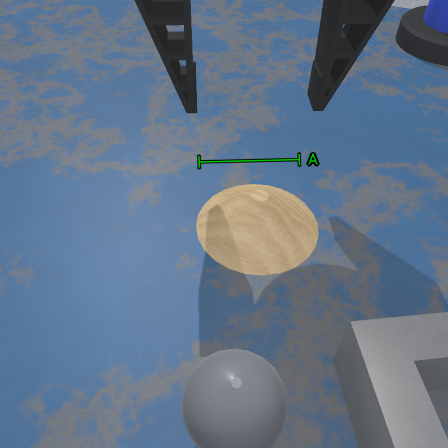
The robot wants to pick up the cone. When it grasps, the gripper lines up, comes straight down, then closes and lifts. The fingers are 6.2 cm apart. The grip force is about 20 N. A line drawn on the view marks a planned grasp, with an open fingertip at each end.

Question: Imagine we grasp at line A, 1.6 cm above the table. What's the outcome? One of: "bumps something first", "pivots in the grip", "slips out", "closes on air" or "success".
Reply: closes on air
